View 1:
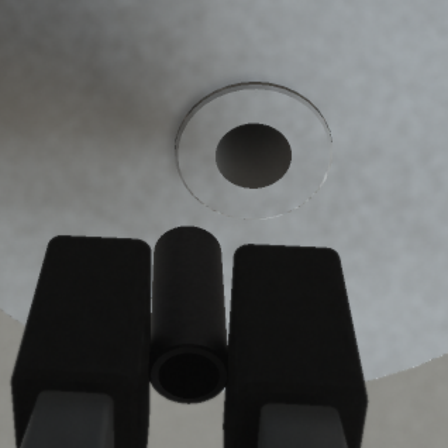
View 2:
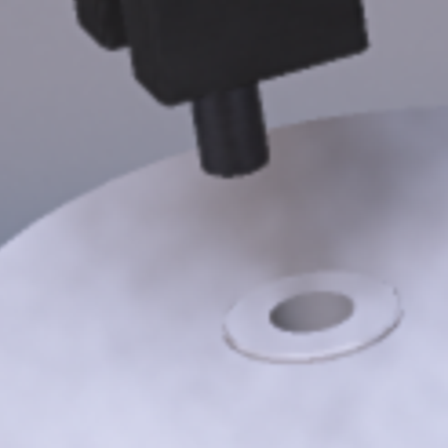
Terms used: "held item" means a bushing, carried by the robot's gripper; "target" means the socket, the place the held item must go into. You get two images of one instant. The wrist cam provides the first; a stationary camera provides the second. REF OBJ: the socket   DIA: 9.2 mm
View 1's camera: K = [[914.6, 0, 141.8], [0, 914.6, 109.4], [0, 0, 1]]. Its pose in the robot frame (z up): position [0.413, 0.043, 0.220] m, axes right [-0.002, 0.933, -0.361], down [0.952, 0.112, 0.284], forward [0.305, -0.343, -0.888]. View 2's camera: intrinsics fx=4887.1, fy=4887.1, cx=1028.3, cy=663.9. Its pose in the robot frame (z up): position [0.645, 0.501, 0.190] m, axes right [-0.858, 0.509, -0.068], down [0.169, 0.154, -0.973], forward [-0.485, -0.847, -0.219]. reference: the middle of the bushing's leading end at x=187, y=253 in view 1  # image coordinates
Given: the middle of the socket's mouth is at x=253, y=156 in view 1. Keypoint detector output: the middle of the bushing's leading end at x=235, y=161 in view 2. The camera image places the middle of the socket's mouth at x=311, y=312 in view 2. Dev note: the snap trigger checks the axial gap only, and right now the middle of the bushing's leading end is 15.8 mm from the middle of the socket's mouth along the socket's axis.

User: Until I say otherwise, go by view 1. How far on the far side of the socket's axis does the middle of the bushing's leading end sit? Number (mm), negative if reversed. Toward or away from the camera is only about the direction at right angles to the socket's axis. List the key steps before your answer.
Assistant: View 1: leading end at x=187, y=253, socket at x=253, y=156
View 2: leading end at x=235, y=161, socket at x=311, y=312
Let g be the gap along the axis, d the offset away from view 1's camera, and s the offset to the right in view 1
s ≈ -7.6 mm
In view 1 it looks 10.0 mm out along the axis: 0.51 g + 0.86 d + 0.06 s = 10.0
In view 2 it looks 16.8 mm out along the axis: 0.89 g - 0.17 d - 0.43 s = 16.8
Solving: g = 15.7 mm, d = 2.8 mm
So: 2.8

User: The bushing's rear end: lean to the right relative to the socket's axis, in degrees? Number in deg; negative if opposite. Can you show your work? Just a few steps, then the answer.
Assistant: Leading end at x=187, y=253
10 mm back along its center line: x=188, y=315
If it were straight, that would be at x=184, y=315
The difference has a component of 3.4 px to the right
At about 10.2 px/mm, that's 3.4 / 10.2 = 0.3 mm
Its rear end leans asin(0.3 / 10) = 2° that way, so its leading end points to the left
So: 2

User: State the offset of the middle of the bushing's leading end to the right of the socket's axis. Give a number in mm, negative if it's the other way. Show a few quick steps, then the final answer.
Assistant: Leading end at x=187, y=253, socket at x=253, y=156
Gap along the axis ≈ 15.8 mm
Pushed straight in, it lands at x=191, y=175
Its miss has a component of 62.5 px to the left
Scale that way ≈ 8.23 px/mm
Offset = 62.5 / 8.23 = 7.6 mm
So: -7.6
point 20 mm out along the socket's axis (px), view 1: x=260, y=257
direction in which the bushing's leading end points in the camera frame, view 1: [0.04, -0.47, 0.88]
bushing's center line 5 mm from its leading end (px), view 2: x=228, y=118
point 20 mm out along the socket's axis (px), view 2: x=283, y=142
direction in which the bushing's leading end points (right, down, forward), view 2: [0.05, 0.83, 0.56]
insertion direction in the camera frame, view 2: [0.07, 0.84, 0.53]
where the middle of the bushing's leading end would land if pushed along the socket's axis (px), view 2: x=258, y=293
